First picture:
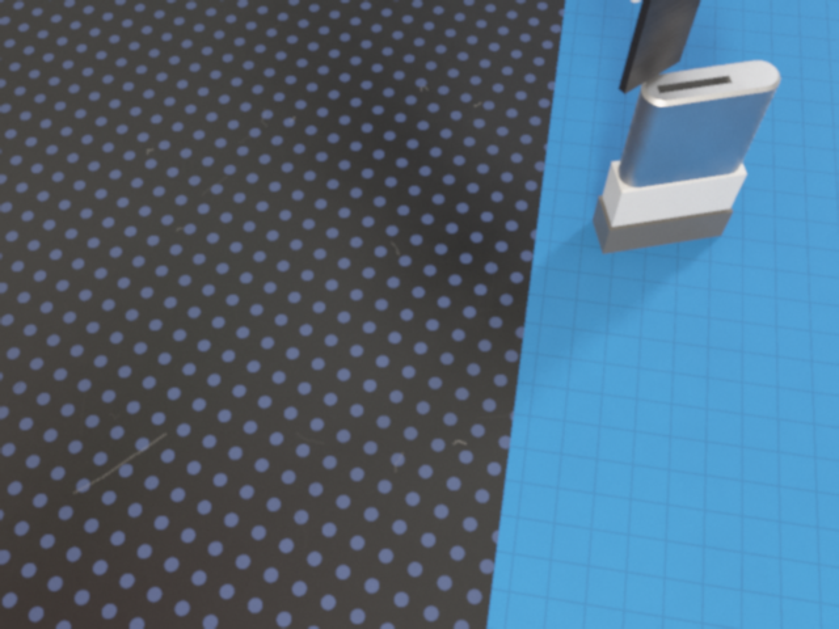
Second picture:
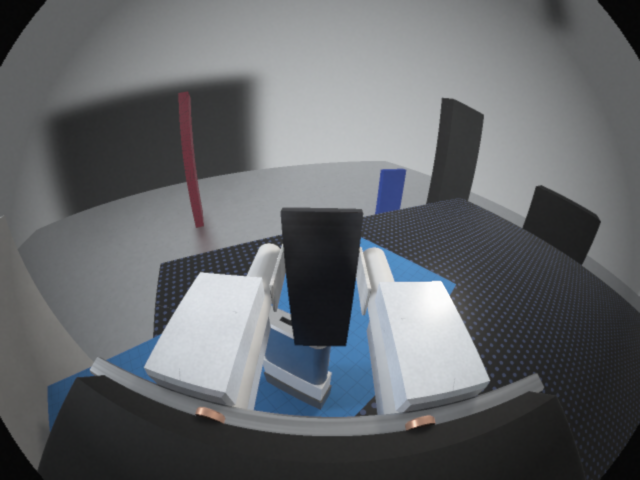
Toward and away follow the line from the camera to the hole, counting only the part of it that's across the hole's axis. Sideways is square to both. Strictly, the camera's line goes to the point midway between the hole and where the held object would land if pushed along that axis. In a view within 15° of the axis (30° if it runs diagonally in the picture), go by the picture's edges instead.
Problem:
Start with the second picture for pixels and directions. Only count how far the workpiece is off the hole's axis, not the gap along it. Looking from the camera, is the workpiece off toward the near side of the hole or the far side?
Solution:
Near side
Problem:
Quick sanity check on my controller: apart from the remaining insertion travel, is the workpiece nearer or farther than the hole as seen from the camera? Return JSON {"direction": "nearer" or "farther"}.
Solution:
{"direction": "nearer"}
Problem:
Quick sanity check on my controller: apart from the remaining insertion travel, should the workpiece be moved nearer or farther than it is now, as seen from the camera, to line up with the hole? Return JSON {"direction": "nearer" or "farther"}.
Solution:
{"direction": "farther"}
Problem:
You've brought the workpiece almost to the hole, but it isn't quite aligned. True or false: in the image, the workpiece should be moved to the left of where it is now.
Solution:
True
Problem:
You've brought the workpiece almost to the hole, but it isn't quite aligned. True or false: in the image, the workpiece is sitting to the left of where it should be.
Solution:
False
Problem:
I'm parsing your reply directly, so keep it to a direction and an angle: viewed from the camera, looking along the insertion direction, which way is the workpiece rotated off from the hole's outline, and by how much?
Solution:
counterclockwise 26°
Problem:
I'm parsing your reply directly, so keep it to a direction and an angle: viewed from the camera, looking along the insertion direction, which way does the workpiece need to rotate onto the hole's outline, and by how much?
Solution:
clockwise 26°
